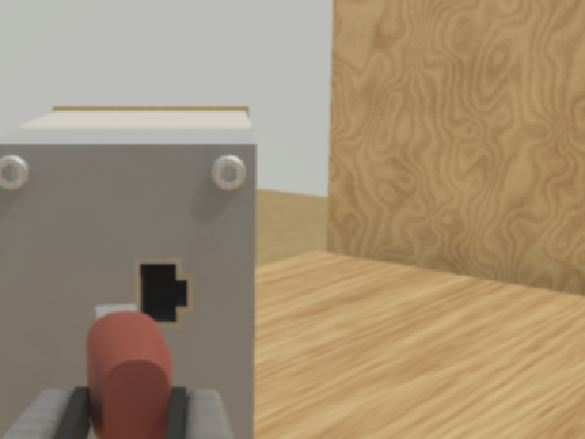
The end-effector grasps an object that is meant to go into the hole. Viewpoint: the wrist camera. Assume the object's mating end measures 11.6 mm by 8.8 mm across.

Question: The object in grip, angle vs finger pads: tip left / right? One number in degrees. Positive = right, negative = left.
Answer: -11

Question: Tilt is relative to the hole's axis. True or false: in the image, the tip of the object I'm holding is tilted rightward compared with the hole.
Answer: False

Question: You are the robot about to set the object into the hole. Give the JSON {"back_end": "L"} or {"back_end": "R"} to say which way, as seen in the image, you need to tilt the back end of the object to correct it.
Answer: {"back_end": "L"}

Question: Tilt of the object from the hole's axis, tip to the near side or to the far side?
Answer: Far side

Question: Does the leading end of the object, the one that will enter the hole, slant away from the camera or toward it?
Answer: away

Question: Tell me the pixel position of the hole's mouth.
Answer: [158, 293]

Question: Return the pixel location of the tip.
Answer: [116, 337]

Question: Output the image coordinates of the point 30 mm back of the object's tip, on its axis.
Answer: [134, 400]

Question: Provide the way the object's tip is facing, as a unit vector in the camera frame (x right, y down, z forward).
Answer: [-0.18, -0.20, 0.96]

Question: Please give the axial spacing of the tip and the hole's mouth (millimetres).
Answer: 32.0 mm

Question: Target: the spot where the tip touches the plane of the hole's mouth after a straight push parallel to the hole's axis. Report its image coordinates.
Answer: [132, 289]

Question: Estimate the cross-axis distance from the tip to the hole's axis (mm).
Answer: 5.3 mm
